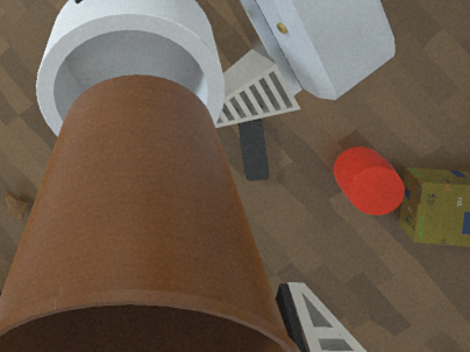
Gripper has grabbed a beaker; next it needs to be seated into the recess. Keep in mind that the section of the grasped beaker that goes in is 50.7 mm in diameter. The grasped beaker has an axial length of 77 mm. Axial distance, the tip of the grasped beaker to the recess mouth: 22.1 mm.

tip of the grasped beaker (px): (138,137)
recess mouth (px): (130,97)
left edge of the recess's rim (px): (53,95)
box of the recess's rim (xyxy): [53, 30, 207, 154]
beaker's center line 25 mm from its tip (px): (137,194)
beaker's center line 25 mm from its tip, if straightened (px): (137,194)
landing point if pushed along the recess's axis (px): (138,98)
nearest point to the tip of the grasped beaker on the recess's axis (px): (128,137)
